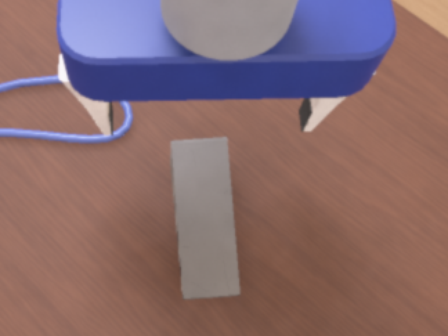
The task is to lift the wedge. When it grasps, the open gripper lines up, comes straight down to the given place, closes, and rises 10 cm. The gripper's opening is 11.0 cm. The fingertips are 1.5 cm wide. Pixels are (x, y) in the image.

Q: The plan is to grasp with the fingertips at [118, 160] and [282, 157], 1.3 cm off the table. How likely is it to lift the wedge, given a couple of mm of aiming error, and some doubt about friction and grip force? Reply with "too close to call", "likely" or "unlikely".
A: likely
